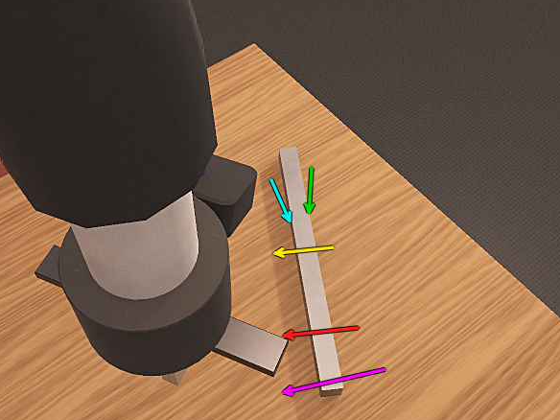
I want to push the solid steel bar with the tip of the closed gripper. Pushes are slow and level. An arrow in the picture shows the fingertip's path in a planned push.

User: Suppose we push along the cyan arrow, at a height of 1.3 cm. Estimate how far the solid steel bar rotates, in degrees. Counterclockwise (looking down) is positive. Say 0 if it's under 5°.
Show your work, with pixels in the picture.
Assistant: The push goes from (271, 179) to (289, 220).
In the picture, it goes mostly down.
The center of mass is at (307, 259).
The push's line passes through the center of mass.
Pushing down, through the center of mass, slides it with almost no turn.
Answer: 0
